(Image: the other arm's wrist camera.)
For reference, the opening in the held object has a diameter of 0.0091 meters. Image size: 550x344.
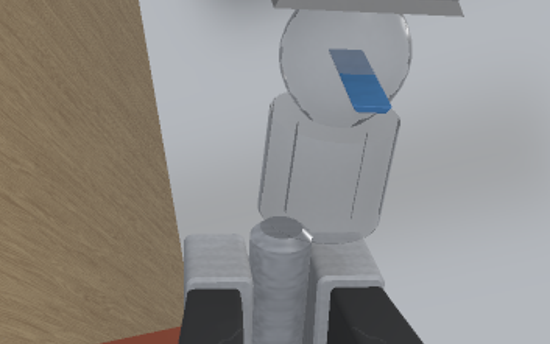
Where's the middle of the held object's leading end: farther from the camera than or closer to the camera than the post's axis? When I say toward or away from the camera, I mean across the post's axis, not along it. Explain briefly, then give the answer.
Leading end at x=317, y=211, post at x=281, y=227
Gap along the axis ≈ 2.1 mm
Pushed straight on, it lands at x=316, y=224
Its miss has a component of 5.1 px farther from the camera
Scale that way ≈ 3.93 px/mm
Offset = 5.1 / 3.93 = 1.3 mm
Answer: farther

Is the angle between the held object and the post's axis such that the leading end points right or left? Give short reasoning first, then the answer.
Leading end at x=317, y=211
20 mm back along its center line: x=341, y=72
If it were straight, that would be at x=331, y=72
The difference has a component of 9.7 px right
At about 8.3 px/mm, that's 9.7 / 8.3 = 1.2 mm
Its back end leans asin(1.2 / 20) = 3° that way, so its leading end points left
Answer: left

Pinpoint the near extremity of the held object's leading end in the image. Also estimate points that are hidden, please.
x=316, y=244

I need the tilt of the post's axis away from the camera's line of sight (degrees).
58°

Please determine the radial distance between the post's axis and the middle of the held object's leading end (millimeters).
4.9 mm
